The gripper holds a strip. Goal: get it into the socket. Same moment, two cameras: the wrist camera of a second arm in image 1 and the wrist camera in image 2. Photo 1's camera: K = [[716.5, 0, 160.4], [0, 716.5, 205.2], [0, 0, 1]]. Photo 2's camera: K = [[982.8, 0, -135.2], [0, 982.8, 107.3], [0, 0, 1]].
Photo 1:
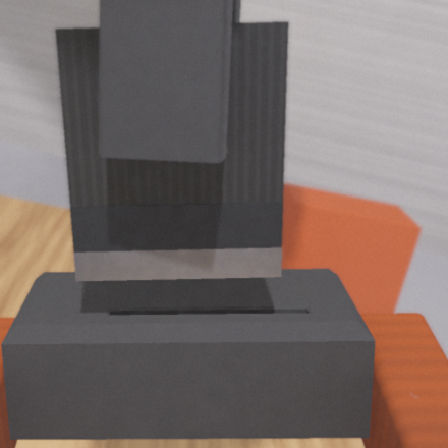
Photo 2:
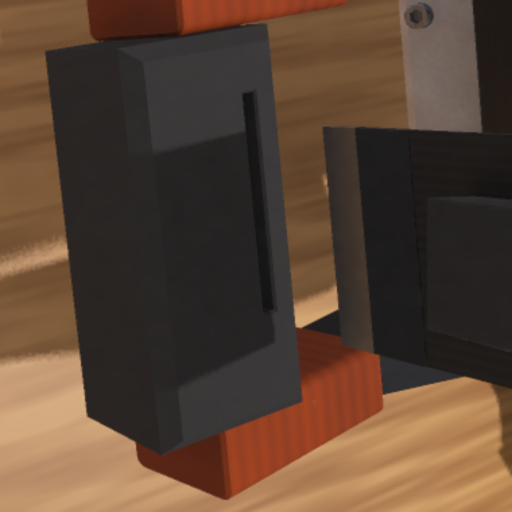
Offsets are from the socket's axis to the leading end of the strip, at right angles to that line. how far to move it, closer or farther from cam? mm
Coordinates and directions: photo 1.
farther, 4.3 mm
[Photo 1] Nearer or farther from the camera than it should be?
nearer
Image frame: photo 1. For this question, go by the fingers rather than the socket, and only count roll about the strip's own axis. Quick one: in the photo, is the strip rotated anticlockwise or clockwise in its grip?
It's rotated anticlockwise in its grip.
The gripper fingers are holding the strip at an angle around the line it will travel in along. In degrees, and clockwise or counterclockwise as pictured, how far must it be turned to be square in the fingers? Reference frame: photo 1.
9 degrees, clockwise
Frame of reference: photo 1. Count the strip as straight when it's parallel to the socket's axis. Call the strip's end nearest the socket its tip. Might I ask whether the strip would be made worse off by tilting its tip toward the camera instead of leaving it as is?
No
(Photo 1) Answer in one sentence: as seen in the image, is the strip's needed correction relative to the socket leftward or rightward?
Its needed correction is rightward.
